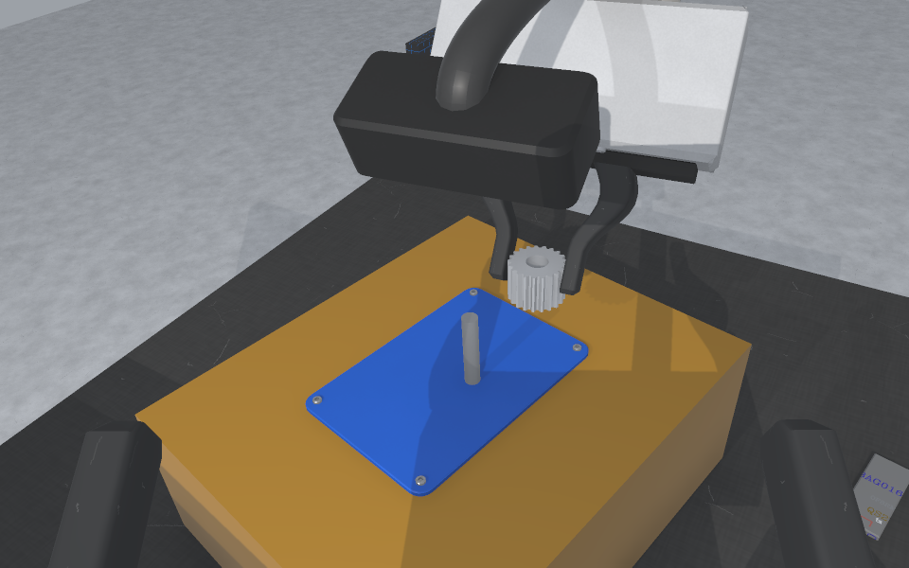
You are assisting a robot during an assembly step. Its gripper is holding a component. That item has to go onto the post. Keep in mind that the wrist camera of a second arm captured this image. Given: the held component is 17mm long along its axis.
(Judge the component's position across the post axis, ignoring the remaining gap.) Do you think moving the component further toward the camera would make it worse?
No
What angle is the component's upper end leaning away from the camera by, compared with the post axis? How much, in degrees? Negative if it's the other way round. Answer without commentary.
+1
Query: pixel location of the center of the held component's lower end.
(536, 294)
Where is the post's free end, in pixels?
(469, 317)
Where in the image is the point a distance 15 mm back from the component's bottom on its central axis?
(537, 265)
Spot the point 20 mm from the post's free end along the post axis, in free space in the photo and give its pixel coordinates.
(467, 278)
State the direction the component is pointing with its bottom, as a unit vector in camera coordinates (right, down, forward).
[0.04, 0.81, 0.58]
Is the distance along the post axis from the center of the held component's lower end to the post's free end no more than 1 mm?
yes
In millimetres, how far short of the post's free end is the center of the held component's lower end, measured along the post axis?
0.4 mm
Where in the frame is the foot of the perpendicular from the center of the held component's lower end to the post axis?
(469, 316)
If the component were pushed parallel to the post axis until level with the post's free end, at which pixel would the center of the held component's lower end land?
(536, 295)
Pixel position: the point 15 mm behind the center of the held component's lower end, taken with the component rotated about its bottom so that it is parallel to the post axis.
(536, 265)
